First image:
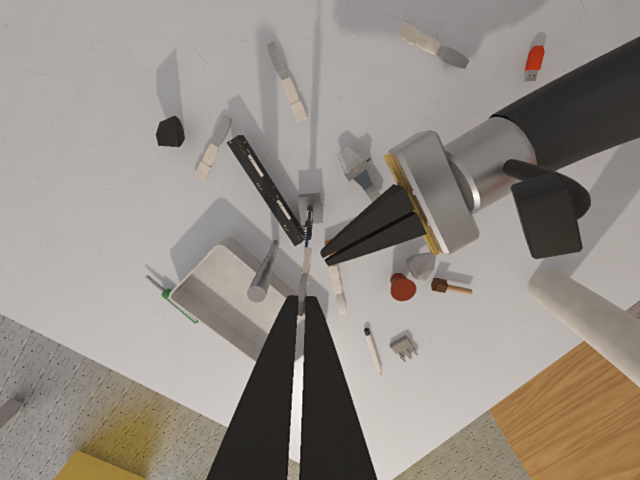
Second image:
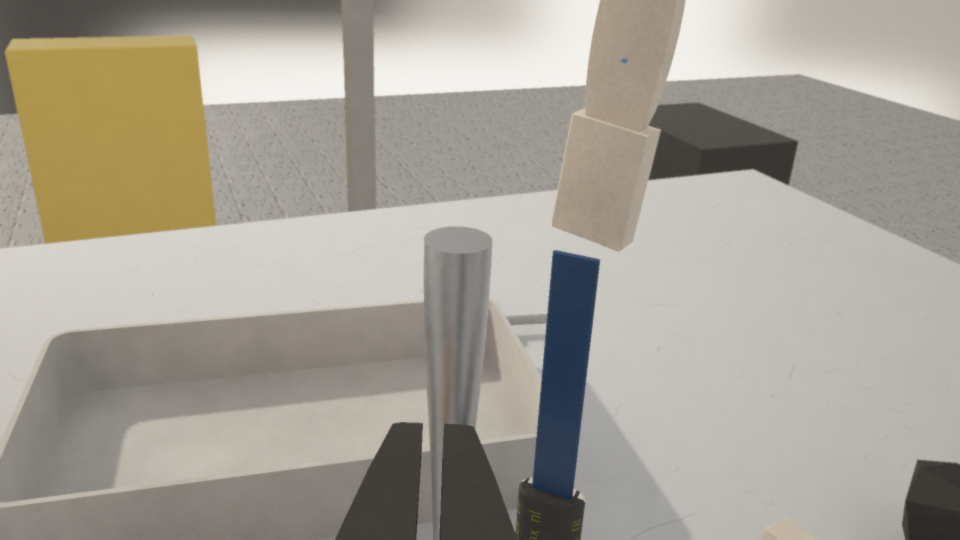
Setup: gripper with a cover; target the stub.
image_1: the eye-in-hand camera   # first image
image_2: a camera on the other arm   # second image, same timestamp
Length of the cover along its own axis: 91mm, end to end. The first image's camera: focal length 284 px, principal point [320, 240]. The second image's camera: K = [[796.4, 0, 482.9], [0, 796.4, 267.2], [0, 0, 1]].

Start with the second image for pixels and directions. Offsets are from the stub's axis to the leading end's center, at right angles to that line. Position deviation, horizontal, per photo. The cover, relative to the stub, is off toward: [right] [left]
Right
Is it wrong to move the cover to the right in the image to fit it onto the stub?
Yes
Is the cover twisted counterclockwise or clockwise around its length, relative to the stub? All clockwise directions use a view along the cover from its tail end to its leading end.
clockwise
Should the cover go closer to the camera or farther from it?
Farther
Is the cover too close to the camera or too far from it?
Too close
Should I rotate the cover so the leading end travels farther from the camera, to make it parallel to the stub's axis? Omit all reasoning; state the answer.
no
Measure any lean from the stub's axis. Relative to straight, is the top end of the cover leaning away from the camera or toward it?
It leans 2 degrees toward the camera.
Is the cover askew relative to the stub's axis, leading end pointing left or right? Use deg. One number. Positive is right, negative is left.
-6
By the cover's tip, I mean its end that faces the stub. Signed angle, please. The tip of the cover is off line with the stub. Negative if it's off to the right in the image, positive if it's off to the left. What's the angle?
6°
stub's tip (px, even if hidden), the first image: [305, 256]
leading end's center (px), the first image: [307, 255]
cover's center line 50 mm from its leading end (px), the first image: [304, 278]
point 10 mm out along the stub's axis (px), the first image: [304, 261]
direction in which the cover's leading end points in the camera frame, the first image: [0.00, -0.26, 0.97]
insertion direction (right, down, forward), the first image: [0.00, -0.36, 0.93]
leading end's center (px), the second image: [591, 234]
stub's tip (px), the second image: [576, 255]
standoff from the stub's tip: 6.2 mm
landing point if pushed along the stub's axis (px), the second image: [588, 264]
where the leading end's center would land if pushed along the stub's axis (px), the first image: [308, 252]
